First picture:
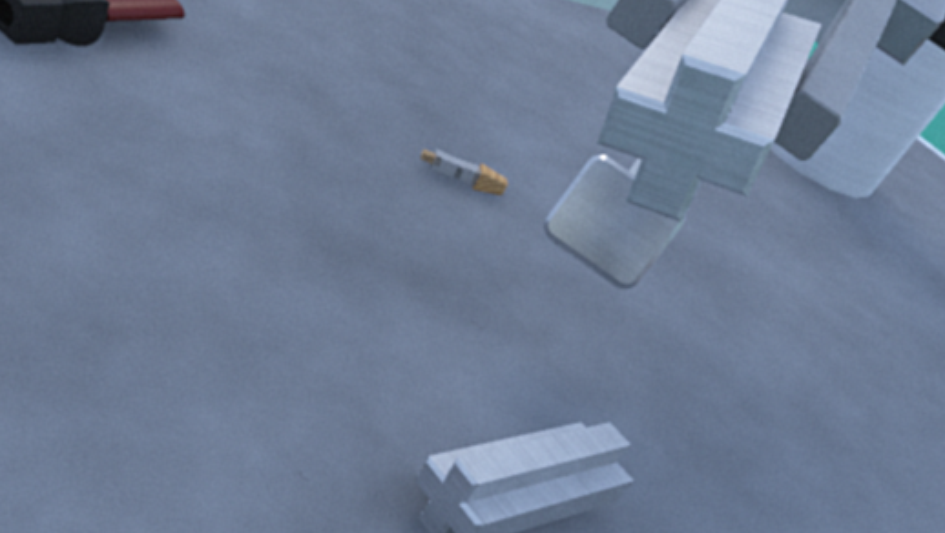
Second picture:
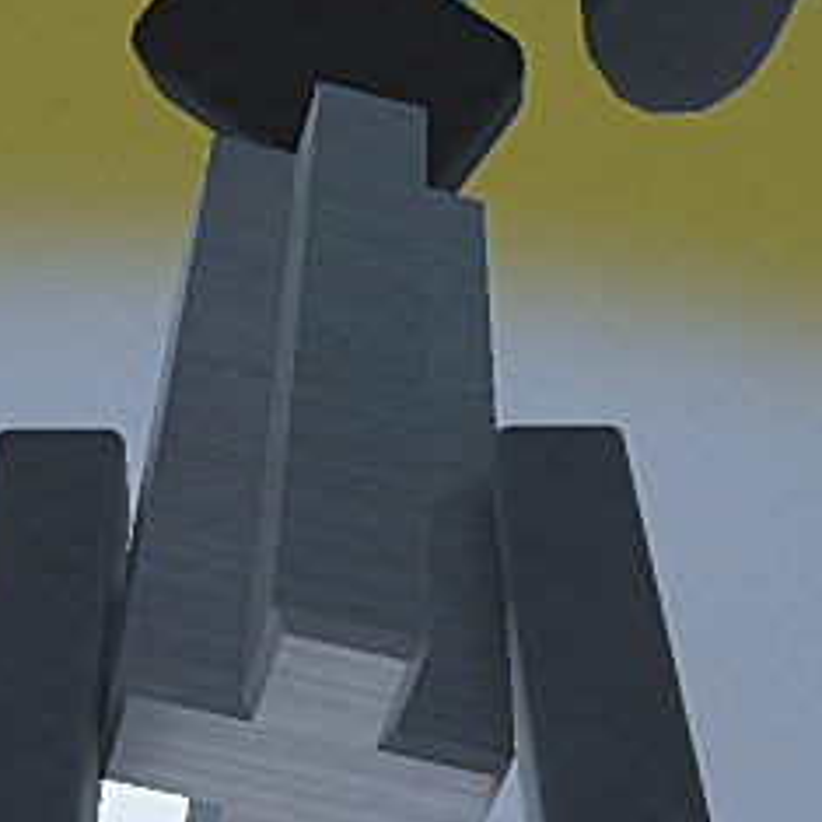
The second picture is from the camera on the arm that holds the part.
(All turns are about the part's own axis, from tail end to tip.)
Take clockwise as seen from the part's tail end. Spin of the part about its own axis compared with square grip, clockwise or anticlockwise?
clockwise
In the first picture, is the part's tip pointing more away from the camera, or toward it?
toward
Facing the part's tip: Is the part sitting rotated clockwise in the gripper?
no
